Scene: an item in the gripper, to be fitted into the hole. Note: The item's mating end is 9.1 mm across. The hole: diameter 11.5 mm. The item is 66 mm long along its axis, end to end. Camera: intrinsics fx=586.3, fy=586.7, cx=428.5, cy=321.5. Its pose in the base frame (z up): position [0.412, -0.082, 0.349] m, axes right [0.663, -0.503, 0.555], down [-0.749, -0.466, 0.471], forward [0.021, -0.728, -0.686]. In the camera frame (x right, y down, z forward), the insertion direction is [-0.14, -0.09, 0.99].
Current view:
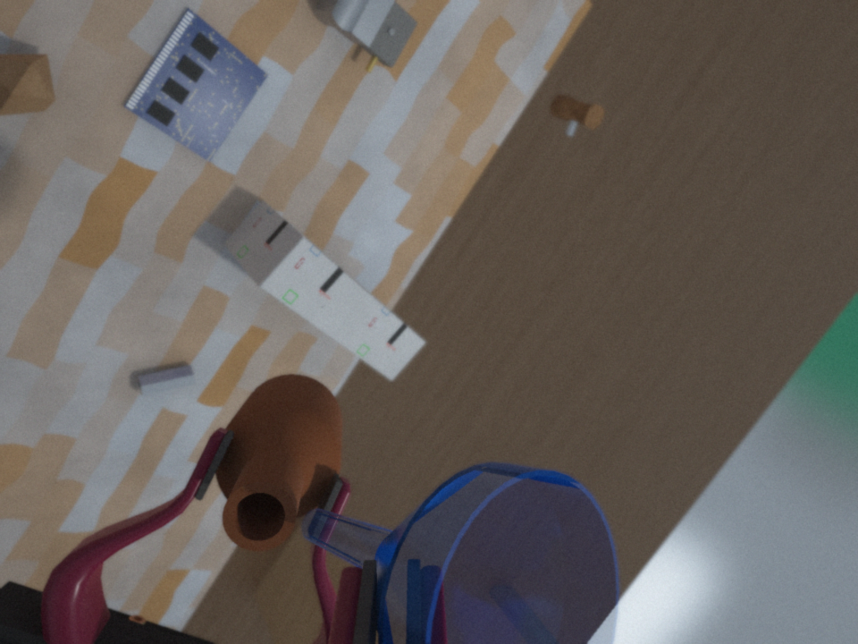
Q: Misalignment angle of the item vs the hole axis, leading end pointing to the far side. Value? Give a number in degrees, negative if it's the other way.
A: 17
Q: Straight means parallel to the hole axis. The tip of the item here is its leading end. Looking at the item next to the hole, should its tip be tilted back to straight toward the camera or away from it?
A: Its tip should be tilted back toward the camera.
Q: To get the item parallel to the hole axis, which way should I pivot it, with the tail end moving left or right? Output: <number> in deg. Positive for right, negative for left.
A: -28
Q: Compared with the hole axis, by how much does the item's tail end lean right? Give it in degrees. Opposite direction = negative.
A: 28
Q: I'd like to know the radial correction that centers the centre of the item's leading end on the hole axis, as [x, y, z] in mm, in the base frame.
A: [-7.2, 8.5, -6.4]
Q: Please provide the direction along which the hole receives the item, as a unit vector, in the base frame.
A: [0.00, -0.60, -0.80]
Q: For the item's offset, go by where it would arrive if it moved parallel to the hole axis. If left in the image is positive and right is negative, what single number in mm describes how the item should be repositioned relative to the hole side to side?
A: +13 mm
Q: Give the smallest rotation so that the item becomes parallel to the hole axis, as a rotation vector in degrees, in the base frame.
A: [-18, -22, 16]
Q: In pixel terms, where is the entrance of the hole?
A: (259, 516)
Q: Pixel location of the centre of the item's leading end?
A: (315, 524)
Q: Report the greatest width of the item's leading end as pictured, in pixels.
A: 34
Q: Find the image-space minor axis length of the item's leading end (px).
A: 27
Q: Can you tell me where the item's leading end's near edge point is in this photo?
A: (317, 508)
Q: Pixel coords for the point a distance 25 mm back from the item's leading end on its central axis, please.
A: (376, 550)
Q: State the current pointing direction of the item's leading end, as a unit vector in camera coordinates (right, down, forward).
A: [-0.63, 0.07, 0.77]
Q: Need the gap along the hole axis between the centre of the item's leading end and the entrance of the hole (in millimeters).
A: 2
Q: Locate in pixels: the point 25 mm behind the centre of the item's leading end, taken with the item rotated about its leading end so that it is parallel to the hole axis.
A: (308, 583)
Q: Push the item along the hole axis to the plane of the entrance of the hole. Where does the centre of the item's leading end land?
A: (316, 521)
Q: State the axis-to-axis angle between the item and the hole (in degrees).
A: 33
